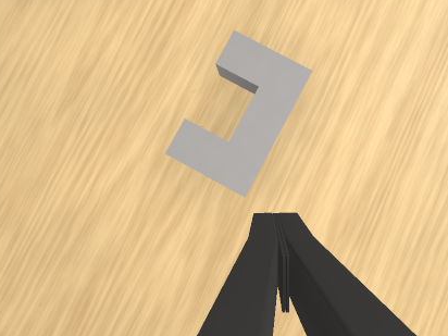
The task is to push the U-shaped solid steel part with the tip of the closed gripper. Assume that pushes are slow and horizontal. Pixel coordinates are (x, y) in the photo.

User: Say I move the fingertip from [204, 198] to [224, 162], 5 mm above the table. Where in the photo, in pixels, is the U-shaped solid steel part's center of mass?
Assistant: [245, 117]

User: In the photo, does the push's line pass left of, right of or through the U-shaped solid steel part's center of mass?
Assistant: Through it

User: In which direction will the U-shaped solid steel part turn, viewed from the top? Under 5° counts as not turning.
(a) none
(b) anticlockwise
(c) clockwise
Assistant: a
